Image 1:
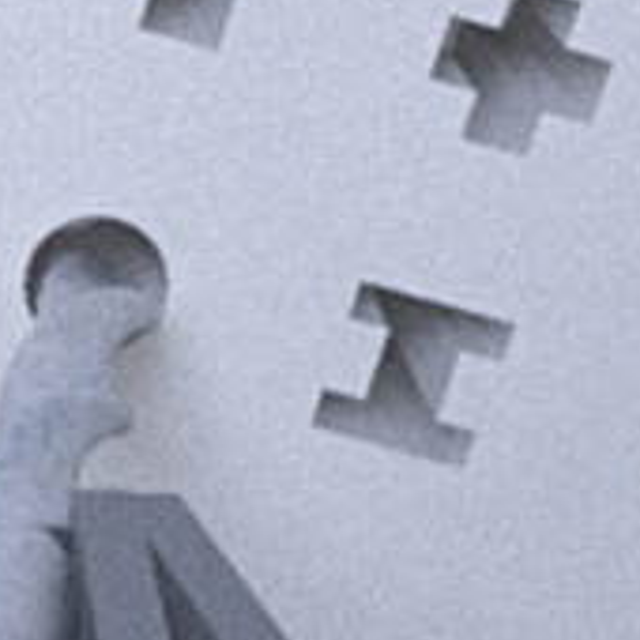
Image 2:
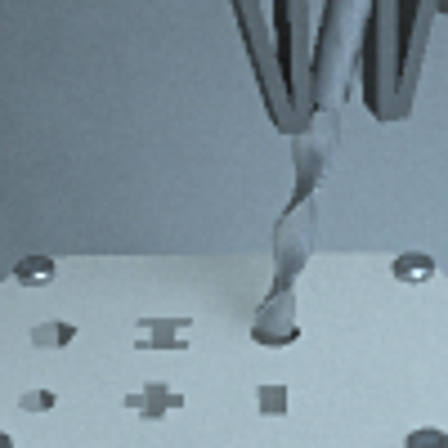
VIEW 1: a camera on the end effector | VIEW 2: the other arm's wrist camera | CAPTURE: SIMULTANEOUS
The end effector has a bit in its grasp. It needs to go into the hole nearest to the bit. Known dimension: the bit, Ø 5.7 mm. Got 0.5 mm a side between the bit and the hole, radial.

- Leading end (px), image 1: (105, 292)
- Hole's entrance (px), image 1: (95, 284)
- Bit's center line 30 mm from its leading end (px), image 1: (25, 529)
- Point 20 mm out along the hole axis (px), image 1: (147, 468)
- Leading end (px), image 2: (272, 328)
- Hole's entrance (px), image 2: (275, 332)
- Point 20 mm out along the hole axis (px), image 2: (270, 206)
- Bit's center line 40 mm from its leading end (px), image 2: (332, 71)
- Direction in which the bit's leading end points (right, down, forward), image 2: [-0.21, 0.85, 0.49]
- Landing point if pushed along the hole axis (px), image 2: (272, 332)
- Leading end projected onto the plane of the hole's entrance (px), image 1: (104, 286)
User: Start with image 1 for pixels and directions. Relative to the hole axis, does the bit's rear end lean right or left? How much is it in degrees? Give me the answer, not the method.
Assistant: Left, 10 degrees
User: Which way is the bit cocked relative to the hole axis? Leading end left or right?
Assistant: Right
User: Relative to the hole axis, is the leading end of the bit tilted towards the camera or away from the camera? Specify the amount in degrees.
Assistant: Away, 7 degrees
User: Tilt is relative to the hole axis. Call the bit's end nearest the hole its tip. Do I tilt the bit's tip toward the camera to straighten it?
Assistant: Yes.
